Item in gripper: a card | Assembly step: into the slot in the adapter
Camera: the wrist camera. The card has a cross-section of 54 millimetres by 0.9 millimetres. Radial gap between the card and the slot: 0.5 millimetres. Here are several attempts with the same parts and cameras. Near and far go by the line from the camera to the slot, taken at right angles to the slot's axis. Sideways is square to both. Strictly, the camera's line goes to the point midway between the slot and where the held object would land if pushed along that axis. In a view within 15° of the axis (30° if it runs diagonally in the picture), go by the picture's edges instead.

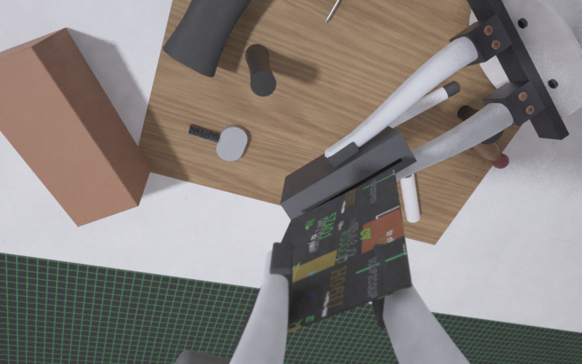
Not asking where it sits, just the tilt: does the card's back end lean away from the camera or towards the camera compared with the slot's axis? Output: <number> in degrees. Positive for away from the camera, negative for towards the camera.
2
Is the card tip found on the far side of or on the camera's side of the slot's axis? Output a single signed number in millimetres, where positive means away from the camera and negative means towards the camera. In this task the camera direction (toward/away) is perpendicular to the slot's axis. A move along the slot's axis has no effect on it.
-2.9
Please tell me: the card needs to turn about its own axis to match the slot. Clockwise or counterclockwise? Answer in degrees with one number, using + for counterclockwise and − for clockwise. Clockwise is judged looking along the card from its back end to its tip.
1
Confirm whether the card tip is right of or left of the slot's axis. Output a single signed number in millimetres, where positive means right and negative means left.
-6.9
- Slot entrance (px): x=352, y=187

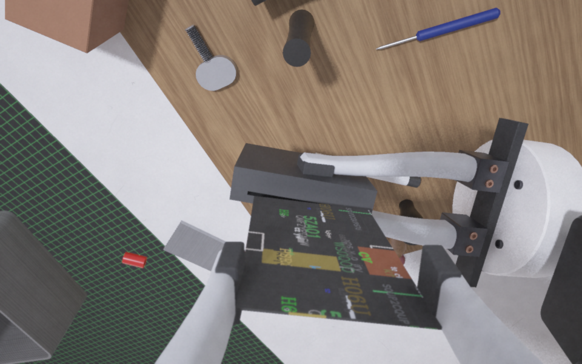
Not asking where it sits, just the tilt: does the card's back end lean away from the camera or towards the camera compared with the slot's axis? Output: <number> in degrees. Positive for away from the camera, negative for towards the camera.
1
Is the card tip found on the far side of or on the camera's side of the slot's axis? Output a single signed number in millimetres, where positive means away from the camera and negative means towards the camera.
-0.8
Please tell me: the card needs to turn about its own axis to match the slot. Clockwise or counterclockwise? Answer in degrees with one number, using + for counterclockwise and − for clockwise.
-2
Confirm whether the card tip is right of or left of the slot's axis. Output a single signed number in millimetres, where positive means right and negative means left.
3.4
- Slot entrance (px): x=304, y=202

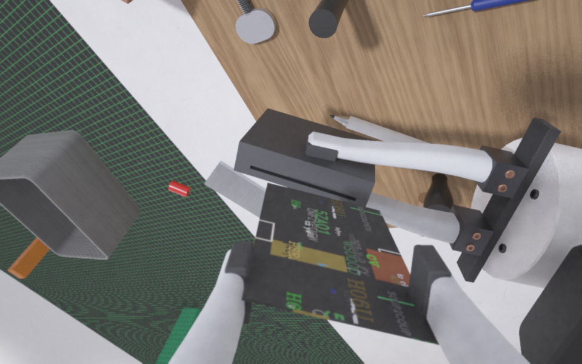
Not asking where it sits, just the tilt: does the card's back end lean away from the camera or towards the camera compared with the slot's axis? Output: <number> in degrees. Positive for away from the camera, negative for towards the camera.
-9
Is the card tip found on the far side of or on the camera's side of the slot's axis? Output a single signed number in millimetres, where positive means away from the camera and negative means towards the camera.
-3.1
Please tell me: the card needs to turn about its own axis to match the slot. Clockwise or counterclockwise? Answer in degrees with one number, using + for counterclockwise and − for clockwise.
0
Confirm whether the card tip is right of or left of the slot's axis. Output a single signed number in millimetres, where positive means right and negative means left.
11.8
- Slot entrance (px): x=302, y=183

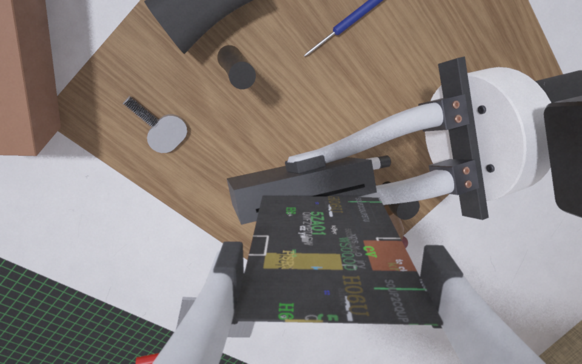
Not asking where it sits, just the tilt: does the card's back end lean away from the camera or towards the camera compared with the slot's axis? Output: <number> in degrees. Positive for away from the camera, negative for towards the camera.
-6
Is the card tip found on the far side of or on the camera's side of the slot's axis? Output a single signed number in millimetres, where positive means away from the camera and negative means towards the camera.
1.4
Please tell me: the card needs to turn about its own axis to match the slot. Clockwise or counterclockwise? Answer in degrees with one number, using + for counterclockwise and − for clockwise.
10
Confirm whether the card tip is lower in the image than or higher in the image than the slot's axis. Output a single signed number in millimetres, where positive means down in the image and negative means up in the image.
-2.1
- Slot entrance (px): x=311, y=197

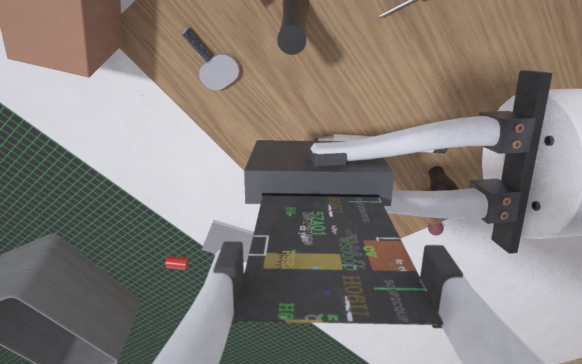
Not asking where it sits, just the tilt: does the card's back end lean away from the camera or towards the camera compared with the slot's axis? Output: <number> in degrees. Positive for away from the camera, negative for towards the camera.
0
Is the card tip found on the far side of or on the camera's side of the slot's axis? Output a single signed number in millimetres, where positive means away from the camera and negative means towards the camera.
0.0
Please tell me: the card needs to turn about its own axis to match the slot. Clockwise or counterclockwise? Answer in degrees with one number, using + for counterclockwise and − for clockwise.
0
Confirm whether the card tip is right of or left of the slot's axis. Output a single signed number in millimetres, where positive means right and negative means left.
0.0
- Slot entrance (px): x=320, y=195

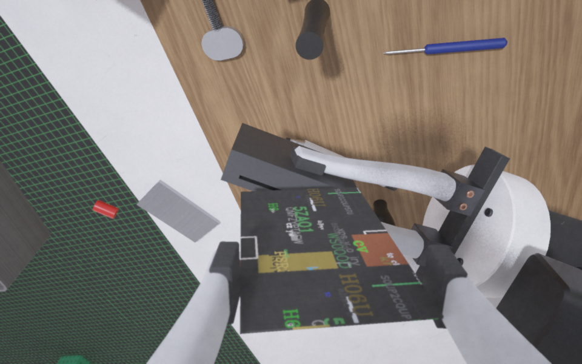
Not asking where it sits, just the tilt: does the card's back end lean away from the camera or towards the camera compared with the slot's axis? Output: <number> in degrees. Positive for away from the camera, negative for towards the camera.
3
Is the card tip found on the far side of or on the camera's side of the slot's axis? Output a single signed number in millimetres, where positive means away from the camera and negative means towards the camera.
-8.1
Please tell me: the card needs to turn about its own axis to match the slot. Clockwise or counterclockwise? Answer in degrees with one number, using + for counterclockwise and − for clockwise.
-21
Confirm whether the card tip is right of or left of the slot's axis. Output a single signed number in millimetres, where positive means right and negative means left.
4.3
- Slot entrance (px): x=291, y=195

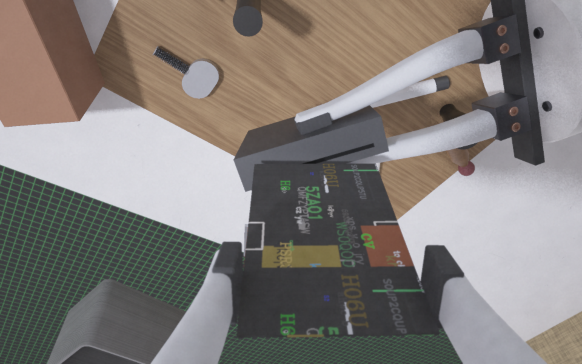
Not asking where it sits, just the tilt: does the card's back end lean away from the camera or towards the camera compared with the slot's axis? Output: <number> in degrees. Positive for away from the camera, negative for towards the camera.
14
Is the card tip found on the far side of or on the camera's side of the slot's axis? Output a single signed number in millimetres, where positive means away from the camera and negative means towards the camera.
-0.3
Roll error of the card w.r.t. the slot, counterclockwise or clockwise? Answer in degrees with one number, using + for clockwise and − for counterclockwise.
18
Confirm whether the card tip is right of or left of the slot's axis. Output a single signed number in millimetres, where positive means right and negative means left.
-0.1
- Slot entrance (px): x=315, y=161

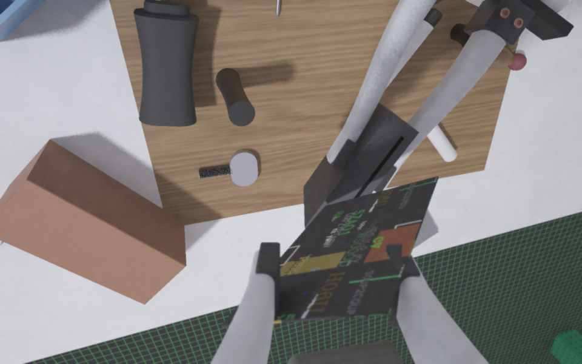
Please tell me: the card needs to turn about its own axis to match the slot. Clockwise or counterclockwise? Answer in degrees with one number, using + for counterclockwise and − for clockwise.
31
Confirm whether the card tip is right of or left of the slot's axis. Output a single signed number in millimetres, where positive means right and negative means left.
2.7
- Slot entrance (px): x=366, y=184
